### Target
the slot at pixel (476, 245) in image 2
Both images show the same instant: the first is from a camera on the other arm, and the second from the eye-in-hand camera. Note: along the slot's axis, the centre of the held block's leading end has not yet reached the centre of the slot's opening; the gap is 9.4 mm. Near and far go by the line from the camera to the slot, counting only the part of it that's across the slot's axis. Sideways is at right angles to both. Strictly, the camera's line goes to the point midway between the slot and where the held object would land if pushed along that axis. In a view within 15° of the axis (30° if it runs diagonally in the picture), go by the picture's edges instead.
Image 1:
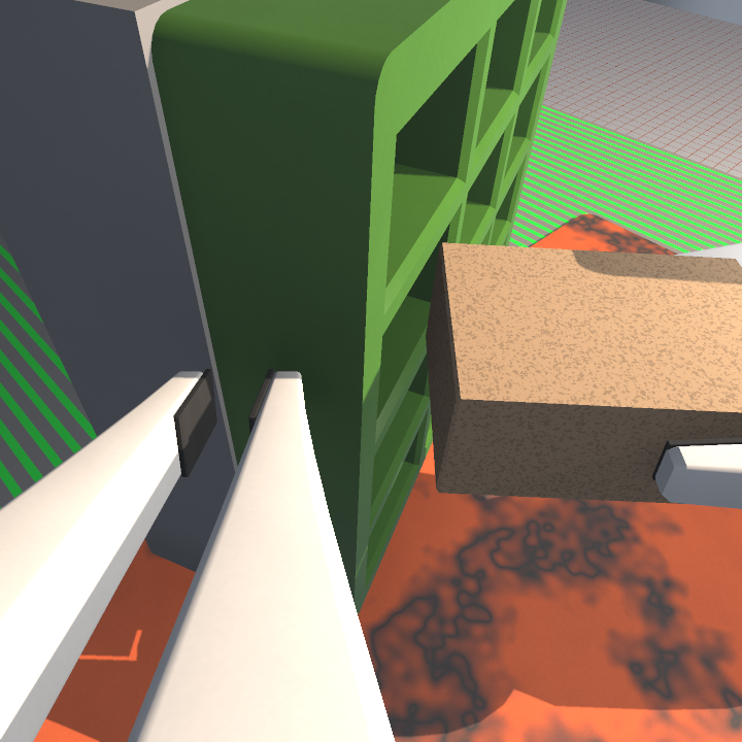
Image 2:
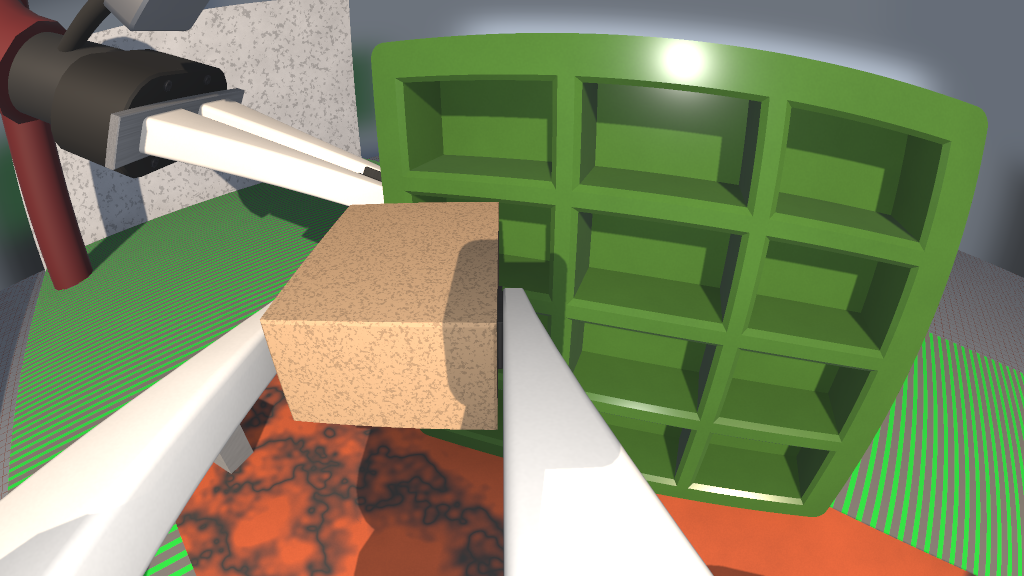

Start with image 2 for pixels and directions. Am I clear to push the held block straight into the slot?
Not yet. Swing the held block's back end 15 degrees toward the top of the picture and 16 degrees away from the viewer, pivoting on its leading end. Move the held block 12.3 mm toward the bottom of the picture and 9.7 mm toward the viewer. Then push it straight in.
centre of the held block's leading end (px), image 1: (437, 361)
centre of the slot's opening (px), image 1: (420, 318)
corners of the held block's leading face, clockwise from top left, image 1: (439, 246), (456, 398), (436, 488), (425, 336)
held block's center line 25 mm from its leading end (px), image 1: (543, 366)
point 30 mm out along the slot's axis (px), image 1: (535, 352)
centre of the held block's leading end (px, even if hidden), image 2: (425, 242)
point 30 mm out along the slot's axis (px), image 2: (437, 281)
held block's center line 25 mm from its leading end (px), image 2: (414, 275)
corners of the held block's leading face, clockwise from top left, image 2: (353, 205), (496, 203), (497, 279), (363, 279)
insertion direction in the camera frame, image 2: [0.36, -0.45, 0.81]
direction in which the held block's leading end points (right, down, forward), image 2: [0.00, -0.49, 0.87]
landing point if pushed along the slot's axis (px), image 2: (438, 233)
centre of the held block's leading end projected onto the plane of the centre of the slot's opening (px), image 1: (400, 349)
